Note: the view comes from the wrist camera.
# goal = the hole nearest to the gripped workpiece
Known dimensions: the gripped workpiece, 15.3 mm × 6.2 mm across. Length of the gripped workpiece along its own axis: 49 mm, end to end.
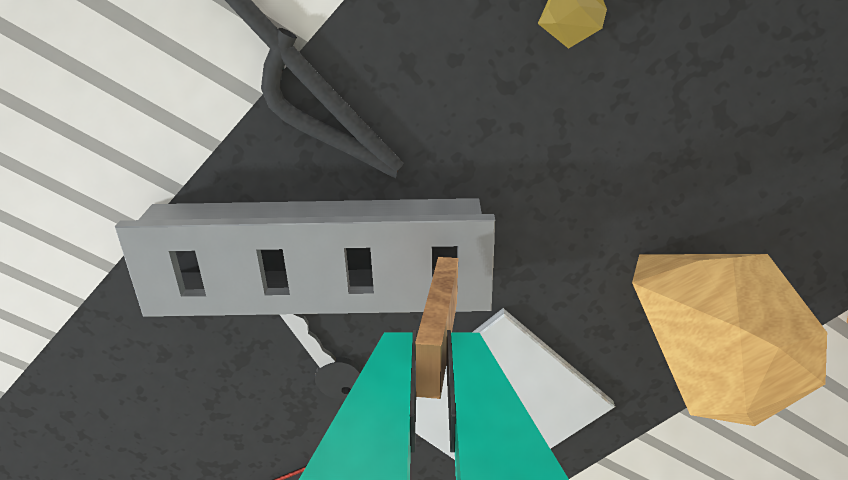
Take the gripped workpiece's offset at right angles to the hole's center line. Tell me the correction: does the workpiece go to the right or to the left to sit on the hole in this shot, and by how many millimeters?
To the left, 0.7 millimeters

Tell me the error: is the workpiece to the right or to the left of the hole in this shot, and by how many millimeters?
To the right, 0.7 millimeters

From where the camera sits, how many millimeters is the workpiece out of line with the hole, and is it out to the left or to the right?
0.7 mm, to the right

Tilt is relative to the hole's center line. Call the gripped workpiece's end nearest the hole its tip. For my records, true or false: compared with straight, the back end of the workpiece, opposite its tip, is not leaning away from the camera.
True

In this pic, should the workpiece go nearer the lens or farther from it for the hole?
Farther

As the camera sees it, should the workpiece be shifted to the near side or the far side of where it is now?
the far side

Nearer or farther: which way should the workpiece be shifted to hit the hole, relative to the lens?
Farther

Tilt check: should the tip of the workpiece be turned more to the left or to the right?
left

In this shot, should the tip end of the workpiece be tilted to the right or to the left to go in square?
It should be tilted to the left.
